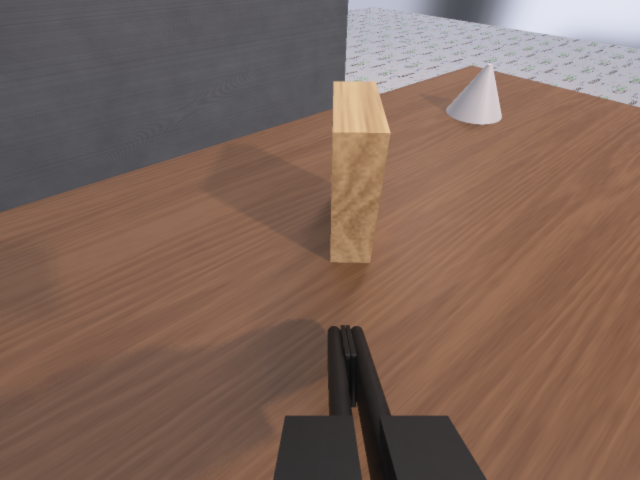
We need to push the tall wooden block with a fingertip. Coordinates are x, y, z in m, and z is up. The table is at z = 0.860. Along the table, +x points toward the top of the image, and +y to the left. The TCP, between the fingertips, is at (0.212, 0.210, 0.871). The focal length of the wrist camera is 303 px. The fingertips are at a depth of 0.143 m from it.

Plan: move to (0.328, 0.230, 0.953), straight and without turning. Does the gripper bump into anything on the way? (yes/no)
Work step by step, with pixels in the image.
Path of the gripper's tip: (345, 346) to (303, 79)
Height above the table: 0.011 m to 0.093 m
After 0.071 m, a finger hits the tall wooden block at (331, 185).
Answer: yes

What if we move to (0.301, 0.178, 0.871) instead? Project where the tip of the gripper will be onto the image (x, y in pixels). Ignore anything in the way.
(383, 221)

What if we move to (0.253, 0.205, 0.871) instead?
(348, 276)

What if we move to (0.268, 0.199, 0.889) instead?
(360, 236)
